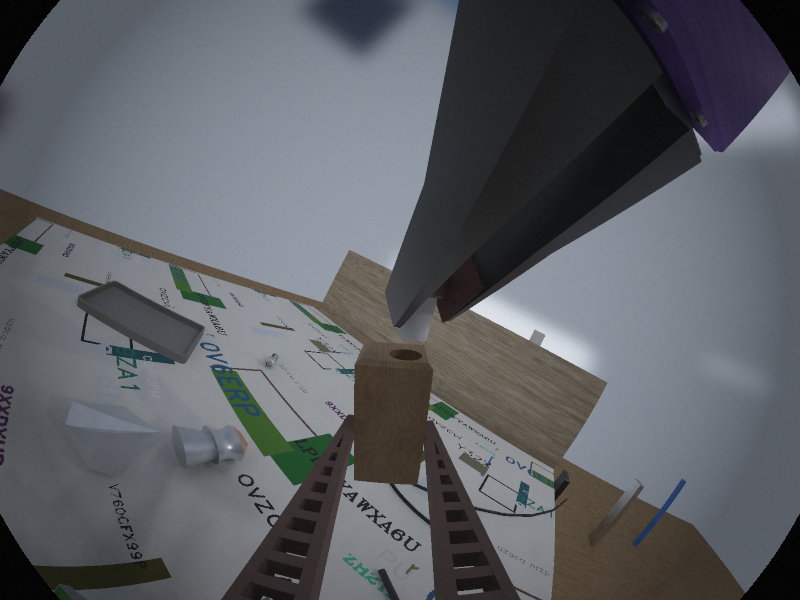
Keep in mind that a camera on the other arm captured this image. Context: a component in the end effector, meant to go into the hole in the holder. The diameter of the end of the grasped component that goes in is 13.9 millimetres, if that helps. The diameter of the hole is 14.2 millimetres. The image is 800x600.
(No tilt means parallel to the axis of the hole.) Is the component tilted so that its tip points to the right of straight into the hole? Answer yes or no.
no

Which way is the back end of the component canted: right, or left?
It's canted right.

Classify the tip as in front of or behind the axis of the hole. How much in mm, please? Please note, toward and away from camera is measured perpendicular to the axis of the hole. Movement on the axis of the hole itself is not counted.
in front, 3.9 mm

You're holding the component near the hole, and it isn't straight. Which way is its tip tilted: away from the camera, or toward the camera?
toward

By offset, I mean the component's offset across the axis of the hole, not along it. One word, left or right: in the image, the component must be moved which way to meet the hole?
left

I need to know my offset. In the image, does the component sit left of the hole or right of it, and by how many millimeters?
Right of it, 2.1 mm
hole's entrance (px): x=405, y=354
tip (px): x=412, y=337
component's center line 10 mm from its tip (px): x=416, y=313
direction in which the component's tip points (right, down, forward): [-0.18, 0.98, 0.06]
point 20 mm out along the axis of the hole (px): x=409, y=308
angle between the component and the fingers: 56°
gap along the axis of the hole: 8.9 mm
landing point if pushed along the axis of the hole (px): x=410, y=358
